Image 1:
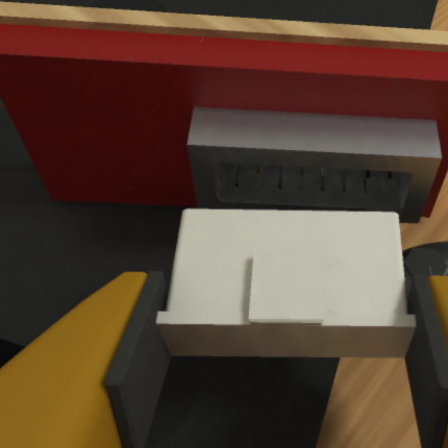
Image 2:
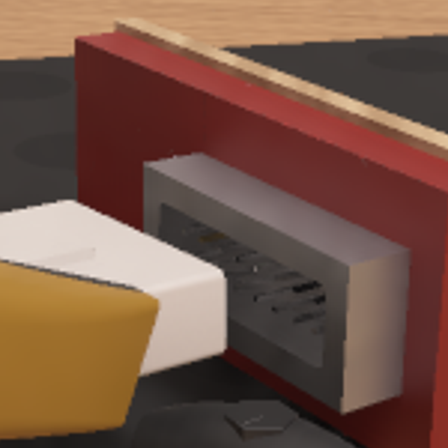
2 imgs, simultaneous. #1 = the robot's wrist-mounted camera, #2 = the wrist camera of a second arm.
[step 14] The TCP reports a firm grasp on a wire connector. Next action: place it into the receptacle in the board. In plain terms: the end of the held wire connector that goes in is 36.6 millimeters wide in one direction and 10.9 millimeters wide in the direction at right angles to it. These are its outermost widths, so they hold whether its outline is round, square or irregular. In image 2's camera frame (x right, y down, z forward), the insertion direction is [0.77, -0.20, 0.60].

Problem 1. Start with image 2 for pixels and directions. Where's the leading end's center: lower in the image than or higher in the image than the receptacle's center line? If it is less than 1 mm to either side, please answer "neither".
Higher
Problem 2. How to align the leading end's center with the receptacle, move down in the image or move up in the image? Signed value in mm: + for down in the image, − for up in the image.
4.0
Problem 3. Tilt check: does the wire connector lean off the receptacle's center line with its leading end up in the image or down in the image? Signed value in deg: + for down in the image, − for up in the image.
0
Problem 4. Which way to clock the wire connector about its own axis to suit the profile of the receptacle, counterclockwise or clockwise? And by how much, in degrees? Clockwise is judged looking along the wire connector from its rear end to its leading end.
Clockwise, 3°
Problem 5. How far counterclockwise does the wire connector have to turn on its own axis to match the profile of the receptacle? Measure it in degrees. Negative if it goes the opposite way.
-3
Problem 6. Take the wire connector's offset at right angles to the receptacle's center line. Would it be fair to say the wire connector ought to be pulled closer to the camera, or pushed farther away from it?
pulled
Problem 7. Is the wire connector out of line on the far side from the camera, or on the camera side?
On the far side from the camera, 2.3 mm.
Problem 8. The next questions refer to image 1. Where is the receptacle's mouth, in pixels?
(312, 187)
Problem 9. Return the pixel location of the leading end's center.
(291, 228)
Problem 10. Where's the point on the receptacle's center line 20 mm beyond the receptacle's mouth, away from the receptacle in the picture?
(311, 276)
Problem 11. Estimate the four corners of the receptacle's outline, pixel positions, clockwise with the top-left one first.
(213, 162), (414, 172), (402, 210), (217, 201)
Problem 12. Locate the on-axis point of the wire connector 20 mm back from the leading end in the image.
(287, 331)
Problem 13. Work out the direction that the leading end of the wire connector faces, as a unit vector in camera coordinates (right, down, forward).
[0.00, -0.83, 0.56]
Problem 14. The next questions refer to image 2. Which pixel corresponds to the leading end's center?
(143, 272)
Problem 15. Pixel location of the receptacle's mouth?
(236, 281)
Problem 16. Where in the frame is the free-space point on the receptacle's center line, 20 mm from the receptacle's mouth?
(104, 314)
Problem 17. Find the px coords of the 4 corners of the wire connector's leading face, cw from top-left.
(69, 197), (226, 270), (226, 355), (72, 273)
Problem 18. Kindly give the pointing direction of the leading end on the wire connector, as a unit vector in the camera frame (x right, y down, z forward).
[0.77, -0.20, 0.60]
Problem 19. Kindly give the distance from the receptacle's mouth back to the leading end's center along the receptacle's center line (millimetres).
11.9 mm
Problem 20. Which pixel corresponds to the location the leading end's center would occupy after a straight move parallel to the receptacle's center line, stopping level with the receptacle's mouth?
(219, 254)
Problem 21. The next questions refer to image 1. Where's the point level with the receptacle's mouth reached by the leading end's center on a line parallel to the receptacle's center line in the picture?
(293, 177)
